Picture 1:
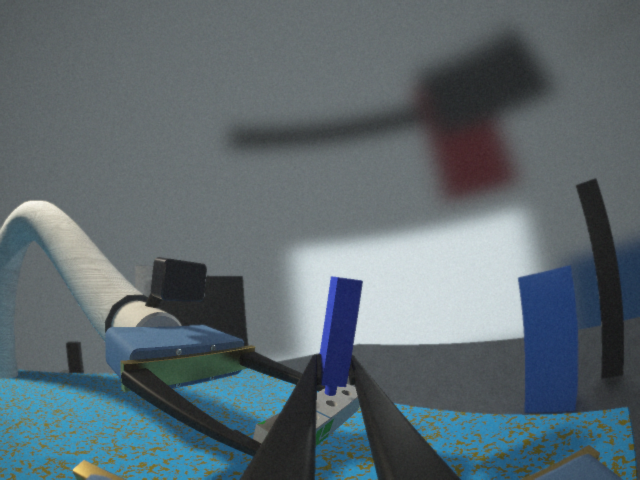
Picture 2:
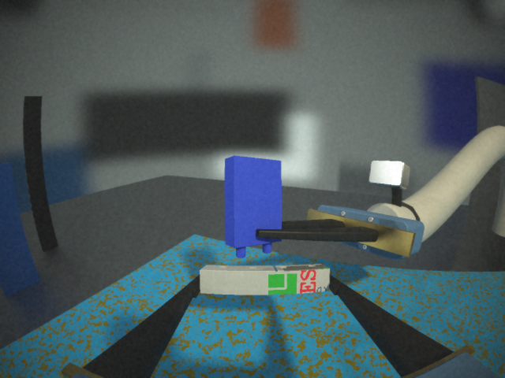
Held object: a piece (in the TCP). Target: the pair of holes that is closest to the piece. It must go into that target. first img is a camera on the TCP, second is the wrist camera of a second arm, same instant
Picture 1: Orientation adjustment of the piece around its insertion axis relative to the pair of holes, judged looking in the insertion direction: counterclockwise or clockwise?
clockwise
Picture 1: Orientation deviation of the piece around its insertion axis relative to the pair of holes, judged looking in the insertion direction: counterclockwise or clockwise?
counterclockwise
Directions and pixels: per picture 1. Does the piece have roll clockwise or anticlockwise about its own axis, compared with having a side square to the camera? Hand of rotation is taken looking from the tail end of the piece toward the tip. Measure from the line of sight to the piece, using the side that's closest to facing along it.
Anticlockwise
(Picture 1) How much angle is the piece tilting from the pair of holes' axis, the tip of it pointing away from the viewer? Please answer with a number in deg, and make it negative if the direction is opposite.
-3
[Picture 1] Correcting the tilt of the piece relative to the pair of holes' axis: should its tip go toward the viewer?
No
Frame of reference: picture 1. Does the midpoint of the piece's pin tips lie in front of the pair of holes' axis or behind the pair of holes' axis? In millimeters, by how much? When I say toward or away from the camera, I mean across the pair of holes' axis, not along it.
In front, 9.0 mm
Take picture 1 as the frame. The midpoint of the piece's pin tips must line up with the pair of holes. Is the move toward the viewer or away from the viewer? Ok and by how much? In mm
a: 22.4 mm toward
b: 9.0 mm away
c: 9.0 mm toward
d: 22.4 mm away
b
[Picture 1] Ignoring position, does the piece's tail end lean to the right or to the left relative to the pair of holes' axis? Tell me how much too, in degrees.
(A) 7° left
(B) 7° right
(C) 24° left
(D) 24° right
A
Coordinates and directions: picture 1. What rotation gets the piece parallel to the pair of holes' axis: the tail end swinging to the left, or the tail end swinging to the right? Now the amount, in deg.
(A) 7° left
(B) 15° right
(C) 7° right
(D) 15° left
C
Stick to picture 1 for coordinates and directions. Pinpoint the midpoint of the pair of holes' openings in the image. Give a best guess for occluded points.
x=339, y=397
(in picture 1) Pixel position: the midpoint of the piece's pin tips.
x=328, y=386
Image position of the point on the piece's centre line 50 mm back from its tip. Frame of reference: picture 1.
x=341, y=301
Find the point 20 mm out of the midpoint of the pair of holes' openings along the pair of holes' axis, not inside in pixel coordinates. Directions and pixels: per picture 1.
x=348, y=369
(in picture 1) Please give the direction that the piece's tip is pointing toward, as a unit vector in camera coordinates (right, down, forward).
[-0.14, 0.98, -0.12]
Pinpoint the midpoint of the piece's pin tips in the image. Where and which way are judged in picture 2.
x=254, y=254
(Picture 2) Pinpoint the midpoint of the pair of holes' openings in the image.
x=238, y=267
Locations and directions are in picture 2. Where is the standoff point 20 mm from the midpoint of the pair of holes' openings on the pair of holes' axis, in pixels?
x=238, y=238
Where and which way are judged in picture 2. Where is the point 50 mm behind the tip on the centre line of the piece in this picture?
x=253, y=179
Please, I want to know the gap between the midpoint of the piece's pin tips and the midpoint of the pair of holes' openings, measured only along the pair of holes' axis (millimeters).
9.7 mm
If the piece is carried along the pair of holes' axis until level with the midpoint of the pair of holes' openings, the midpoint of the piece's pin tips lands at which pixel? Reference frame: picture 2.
x=254, y=268
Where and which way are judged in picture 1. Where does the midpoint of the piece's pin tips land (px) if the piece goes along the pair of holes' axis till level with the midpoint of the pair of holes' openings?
x=324, y=400
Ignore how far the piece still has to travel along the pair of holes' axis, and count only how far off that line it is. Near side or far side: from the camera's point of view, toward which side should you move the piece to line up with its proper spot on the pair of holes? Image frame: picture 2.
Far side
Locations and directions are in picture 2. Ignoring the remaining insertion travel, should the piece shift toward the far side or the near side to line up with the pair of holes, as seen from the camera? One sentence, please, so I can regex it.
It should shift toward the far side.
